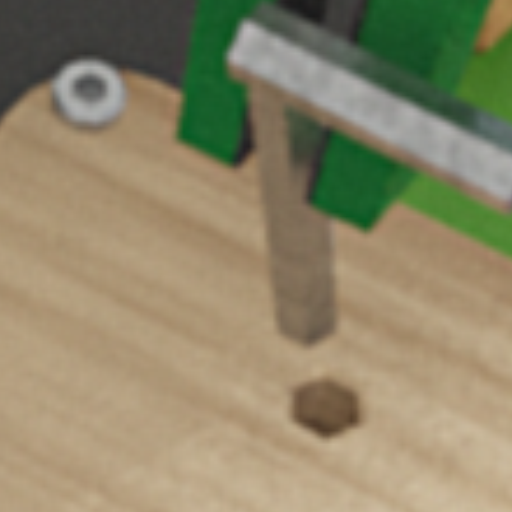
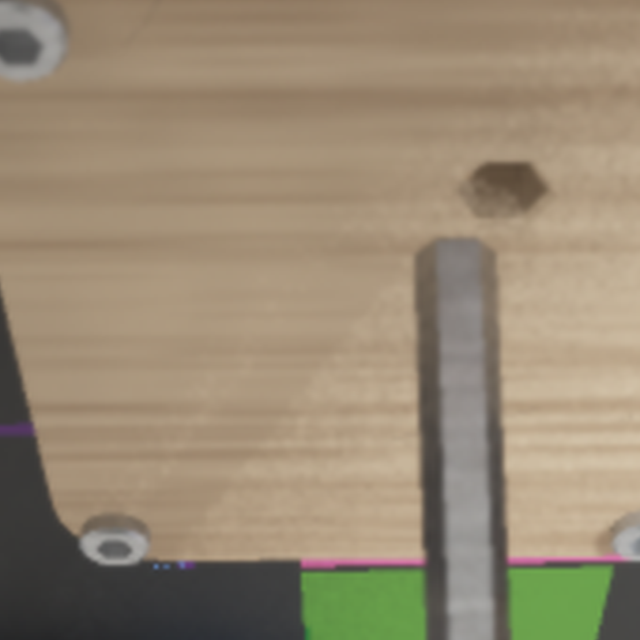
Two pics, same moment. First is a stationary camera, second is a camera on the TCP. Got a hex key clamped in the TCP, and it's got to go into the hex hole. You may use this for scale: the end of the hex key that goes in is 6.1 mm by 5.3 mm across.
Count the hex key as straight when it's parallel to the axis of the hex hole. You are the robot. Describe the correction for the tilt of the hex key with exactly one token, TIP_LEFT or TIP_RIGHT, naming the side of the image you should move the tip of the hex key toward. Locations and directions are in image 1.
TIP_LEFT
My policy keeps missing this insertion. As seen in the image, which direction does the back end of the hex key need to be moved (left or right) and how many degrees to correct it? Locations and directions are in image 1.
Right, 5 degrees
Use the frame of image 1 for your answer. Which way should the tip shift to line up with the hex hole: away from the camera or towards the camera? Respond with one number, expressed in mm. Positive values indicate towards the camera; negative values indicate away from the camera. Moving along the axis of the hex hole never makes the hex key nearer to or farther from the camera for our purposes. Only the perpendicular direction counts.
+3.6
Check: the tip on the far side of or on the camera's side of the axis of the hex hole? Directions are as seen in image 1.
Far side
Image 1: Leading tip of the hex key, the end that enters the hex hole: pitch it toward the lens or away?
Toward the lens
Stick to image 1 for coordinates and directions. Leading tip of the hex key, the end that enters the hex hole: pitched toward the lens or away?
Away
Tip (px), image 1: (307, 317)
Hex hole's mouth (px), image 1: (325, 403)
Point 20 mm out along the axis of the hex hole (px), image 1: (352, 267)
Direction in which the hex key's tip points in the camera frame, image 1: [0.12, 0.20, 0.97]
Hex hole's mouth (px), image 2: (502, 196)
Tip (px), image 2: (454, 249)
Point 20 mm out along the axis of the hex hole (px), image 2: (516, 416)
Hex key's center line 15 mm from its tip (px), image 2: (461, 450)
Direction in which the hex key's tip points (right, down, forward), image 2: [-0.02, -0.99, 0.11]
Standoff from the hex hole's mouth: 7.0 mm
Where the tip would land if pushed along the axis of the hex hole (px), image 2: (451, 174)
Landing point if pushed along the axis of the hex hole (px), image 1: (298, 364)
